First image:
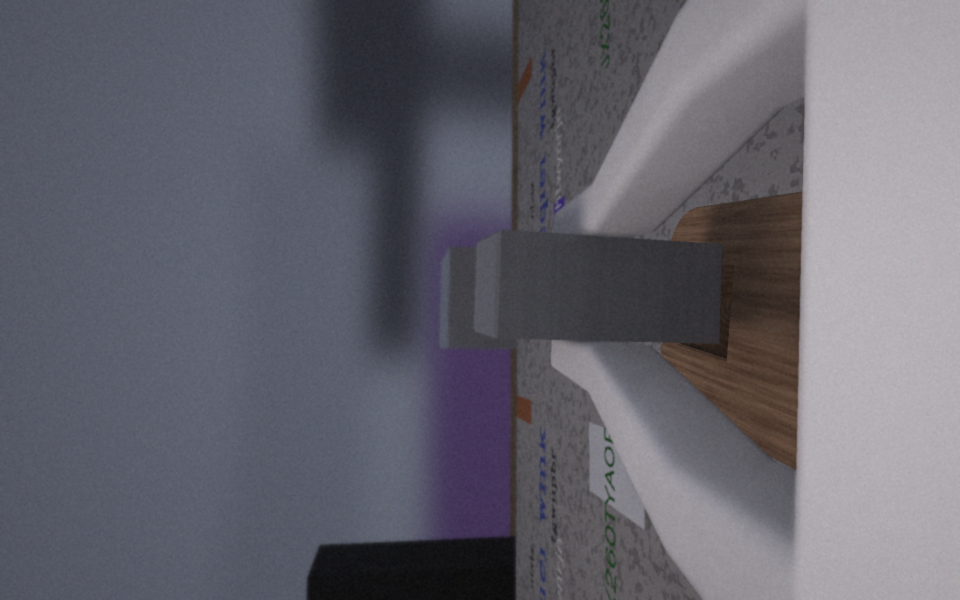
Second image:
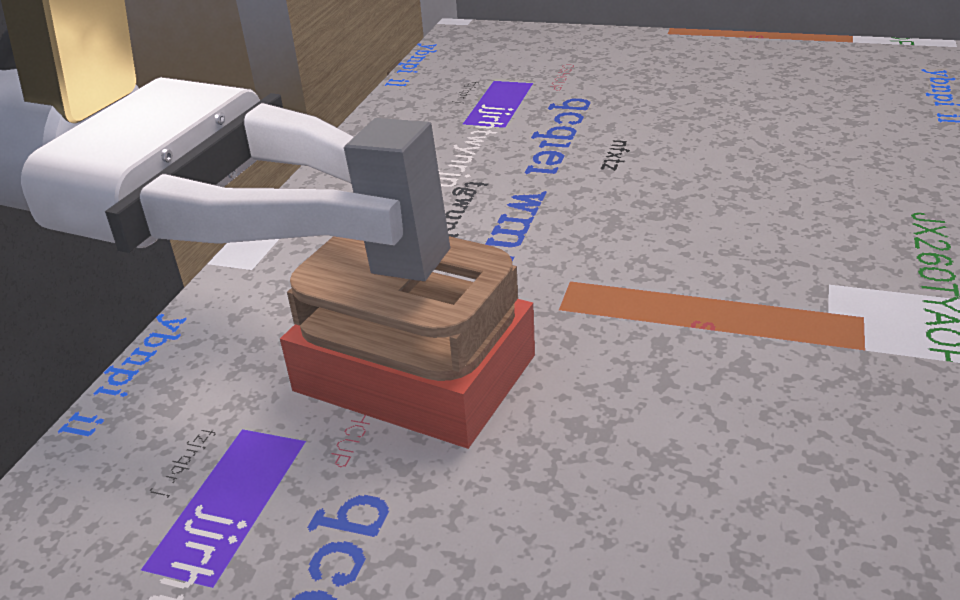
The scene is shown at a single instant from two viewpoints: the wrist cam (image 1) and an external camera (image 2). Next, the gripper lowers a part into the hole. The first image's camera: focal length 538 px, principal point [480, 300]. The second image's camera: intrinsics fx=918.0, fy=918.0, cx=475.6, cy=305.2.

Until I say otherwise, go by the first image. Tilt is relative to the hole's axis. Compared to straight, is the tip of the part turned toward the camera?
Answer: No

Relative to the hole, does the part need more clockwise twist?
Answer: Yes.

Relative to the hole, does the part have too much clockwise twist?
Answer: No.

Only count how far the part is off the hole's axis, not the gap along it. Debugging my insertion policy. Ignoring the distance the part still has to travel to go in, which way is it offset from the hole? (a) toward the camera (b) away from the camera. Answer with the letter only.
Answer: a

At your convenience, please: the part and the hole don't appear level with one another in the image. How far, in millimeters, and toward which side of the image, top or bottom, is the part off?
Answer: Toward the top, 3.7 mm

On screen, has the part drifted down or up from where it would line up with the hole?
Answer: Up
